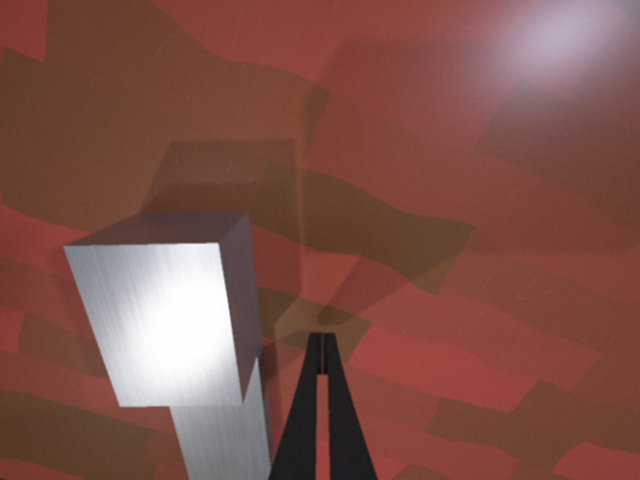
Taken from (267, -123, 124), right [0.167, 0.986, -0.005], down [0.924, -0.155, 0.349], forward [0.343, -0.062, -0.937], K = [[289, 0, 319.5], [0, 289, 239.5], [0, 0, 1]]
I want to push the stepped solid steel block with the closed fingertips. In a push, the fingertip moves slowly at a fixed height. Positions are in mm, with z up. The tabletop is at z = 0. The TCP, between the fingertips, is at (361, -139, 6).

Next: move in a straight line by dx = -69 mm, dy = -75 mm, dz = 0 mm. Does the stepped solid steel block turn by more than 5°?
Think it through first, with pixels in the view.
The push goes from (322, 335) to (124, 229).
In the view, it goes mostly left.
The center of mass is at (201, 346). Projected to the push's height, it's at (209, 332).
The push's line passes above the center of mass.
Pushing left, above the center of mass, turns it counterclockwise.
Answer: Yes

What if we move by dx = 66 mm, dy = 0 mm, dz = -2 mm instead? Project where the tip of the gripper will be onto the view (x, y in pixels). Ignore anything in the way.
(340, 425)

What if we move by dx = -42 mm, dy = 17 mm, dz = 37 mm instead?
(353, 299)

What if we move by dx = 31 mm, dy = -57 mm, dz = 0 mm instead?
(229, 395)

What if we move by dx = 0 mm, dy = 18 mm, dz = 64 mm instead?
(383, 474)

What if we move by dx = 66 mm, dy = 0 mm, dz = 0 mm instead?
(341, 428)

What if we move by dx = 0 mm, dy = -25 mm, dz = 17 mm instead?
(268, 368)
